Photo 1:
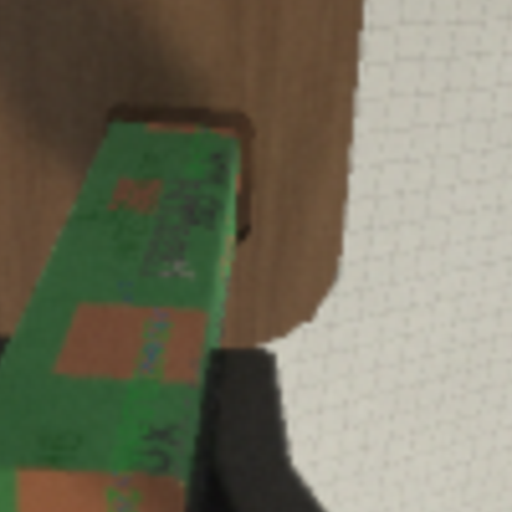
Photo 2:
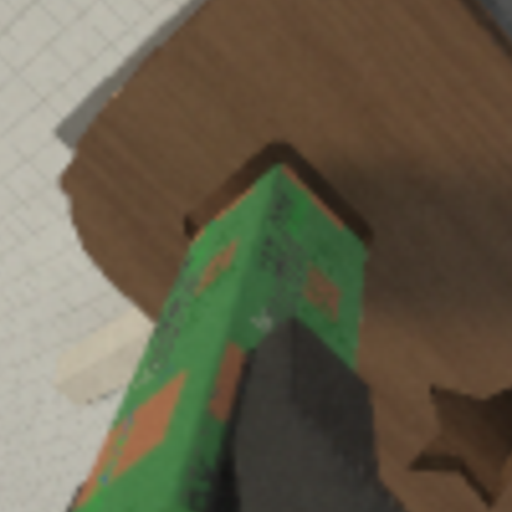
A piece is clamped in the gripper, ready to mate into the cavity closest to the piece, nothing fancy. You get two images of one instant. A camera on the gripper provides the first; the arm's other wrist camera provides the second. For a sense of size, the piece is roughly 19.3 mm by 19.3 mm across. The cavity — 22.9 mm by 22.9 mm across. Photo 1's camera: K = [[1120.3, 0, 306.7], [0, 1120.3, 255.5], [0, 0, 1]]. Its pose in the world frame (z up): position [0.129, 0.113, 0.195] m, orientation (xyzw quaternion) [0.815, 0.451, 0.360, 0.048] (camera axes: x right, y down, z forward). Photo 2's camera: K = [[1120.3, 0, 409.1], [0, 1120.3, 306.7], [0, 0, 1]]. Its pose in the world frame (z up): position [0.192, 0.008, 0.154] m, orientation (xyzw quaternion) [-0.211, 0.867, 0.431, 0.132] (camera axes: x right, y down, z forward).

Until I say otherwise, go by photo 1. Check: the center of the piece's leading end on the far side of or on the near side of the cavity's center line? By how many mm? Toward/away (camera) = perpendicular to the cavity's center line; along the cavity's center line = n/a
near side, 0.6 mm
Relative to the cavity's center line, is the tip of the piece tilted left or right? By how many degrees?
0 degrees
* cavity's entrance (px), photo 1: (179, 176)
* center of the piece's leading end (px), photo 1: (173, 184)
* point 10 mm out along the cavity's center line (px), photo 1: (172, 202)
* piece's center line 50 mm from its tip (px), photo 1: (125, 357)
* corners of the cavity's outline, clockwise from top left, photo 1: (104, 102), (256, 111), (249, 247), (106, 238)
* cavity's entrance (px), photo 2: (278, 231)
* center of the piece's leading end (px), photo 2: (280, 245)
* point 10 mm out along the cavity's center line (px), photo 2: (271, 257)
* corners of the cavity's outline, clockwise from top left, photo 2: (174, 225), (280, 132), (382, 238), (276, 323)
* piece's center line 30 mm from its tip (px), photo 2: (255, 337)
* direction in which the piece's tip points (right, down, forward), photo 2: [0.00, -0.44, 0.90]
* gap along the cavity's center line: 4.9 mm
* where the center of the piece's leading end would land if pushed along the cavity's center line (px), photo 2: (283, 233)
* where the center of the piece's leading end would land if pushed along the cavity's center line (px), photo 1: (177, 172)
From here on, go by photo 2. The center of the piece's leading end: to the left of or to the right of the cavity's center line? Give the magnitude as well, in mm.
right, 0.8 mm
